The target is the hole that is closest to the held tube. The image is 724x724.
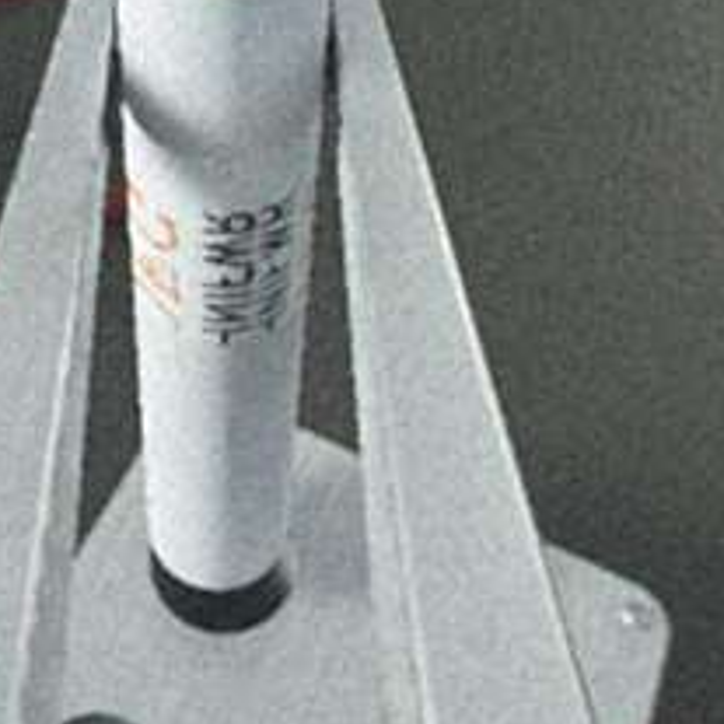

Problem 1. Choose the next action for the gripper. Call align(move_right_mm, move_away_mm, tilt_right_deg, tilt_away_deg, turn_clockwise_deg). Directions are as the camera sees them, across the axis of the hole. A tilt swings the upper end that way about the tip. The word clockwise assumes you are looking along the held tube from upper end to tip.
align(0.7, -0.3, 0, 0, 0)
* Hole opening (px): (223,557)
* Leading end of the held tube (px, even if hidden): (218,521)
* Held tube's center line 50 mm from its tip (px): (220,329)
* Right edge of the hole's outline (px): (297,558)
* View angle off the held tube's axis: 27 degrees
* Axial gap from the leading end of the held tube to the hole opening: 10.7 mm
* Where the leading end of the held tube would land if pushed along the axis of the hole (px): (218,555)
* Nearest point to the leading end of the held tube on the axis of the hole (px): (223,523)
